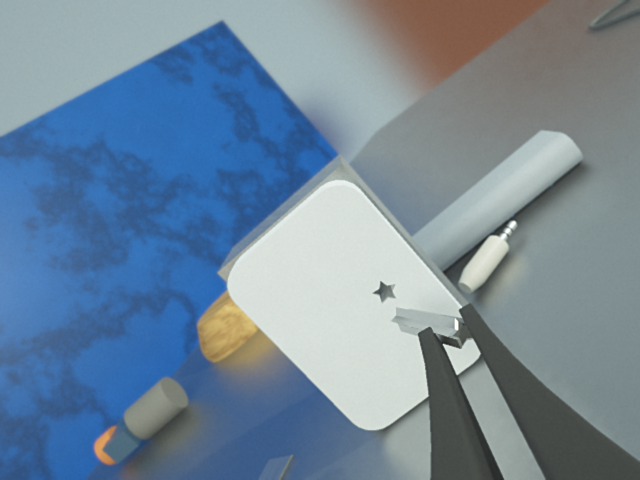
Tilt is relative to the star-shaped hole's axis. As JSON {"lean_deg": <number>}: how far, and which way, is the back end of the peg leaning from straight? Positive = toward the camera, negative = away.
{"lean_deg": 13}

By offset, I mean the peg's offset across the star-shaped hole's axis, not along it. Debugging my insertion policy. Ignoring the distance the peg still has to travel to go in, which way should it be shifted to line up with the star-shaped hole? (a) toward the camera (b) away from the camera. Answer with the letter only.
a

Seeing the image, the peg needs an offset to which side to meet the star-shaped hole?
The left

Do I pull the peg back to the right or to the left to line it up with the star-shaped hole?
left

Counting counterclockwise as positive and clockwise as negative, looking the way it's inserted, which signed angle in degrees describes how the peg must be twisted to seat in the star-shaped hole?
-4°

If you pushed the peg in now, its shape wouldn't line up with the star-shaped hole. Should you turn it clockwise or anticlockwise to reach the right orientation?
Turn it clockwise.

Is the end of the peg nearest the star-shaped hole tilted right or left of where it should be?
left
